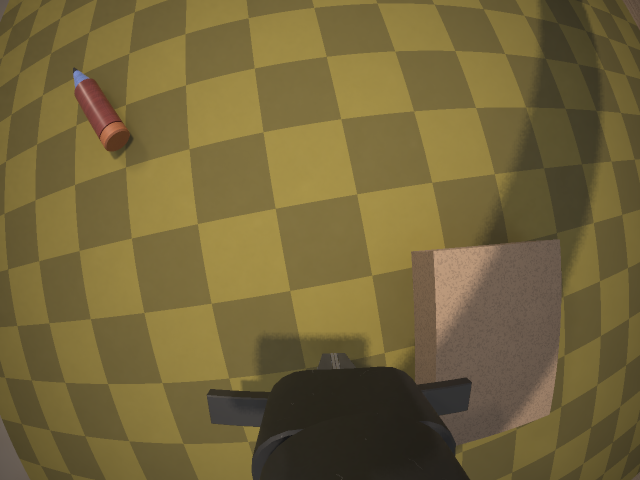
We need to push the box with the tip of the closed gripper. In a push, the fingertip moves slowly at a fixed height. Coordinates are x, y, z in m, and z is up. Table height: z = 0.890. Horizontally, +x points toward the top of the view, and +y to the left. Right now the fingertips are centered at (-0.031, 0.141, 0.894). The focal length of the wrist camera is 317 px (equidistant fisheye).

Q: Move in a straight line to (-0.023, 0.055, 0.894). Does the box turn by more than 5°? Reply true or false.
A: false

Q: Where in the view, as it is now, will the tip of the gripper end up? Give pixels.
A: (483, 332)

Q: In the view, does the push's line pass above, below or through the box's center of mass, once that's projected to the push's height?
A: Through it

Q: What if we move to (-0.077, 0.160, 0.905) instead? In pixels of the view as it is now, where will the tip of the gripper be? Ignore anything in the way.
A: (297, 441)

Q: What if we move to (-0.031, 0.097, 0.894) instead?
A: (413, 352)

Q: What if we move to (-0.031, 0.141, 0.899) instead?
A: (334, 359)

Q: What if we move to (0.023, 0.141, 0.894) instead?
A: (334, 252)
